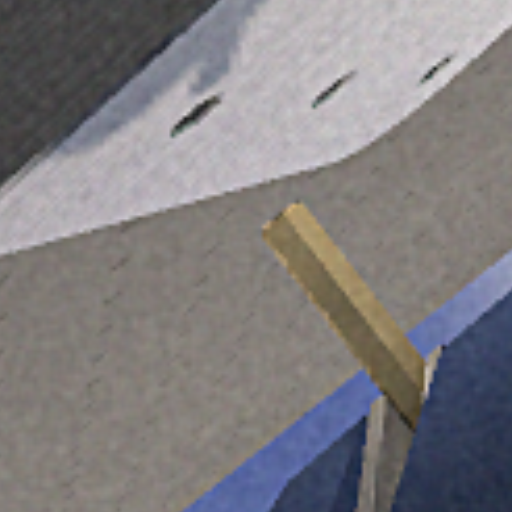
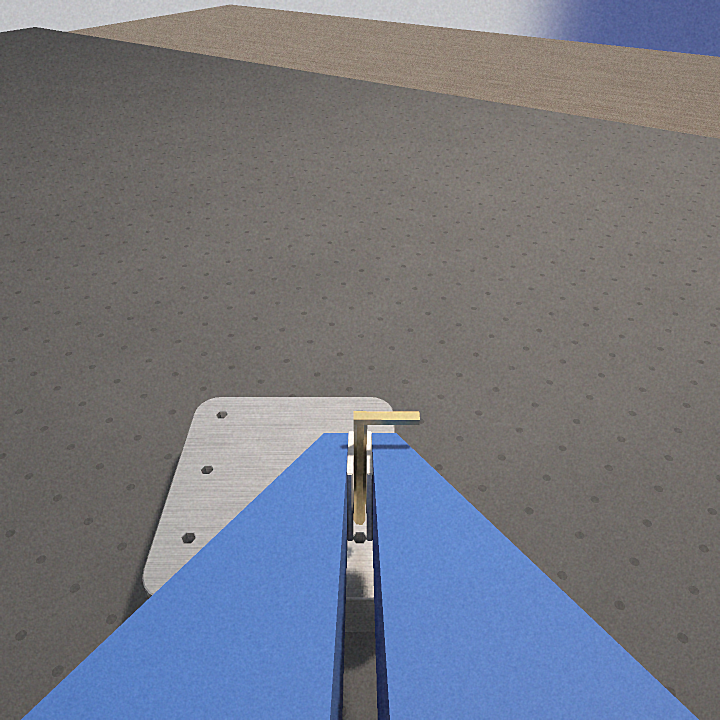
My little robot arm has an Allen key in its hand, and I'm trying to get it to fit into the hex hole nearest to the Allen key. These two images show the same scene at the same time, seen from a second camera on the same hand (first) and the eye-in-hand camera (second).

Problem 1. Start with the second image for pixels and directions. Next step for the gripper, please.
It's lined up and straight, so push it straight in.
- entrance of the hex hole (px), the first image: (197,114)
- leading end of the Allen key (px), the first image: (279,216)
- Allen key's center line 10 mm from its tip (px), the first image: (389,359)
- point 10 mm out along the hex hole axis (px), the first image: (305,252)
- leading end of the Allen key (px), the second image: (359,520)
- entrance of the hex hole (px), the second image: (359,537)
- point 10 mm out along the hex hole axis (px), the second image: (359,515)
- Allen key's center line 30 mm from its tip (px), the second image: (360,441)
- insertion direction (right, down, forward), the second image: [0.00, 0.78, 0.62]
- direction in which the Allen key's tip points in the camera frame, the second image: [-0.01, 0.79, 0.62]
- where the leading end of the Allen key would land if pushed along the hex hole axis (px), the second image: (359,537)
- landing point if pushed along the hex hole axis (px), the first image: (199,113)
